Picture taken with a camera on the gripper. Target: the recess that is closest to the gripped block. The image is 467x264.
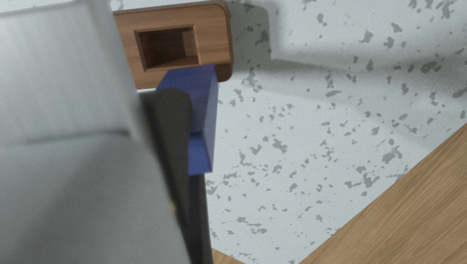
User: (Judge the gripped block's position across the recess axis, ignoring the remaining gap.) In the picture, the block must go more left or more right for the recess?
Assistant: More left
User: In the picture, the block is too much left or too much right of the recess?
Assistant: Too much right
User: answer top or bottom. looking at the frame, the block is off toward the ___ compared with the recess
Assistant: bottom
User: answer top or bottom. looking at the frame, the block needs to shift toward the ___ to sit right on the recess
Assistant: top
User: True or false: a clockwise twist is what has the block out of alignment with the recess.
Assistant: False
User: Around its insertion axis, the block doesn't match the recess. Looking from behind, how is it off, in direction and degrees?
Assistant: Counter-clockwise by 2°
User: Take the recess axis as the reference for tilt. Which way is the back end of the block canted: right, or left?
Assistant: It's canted right.
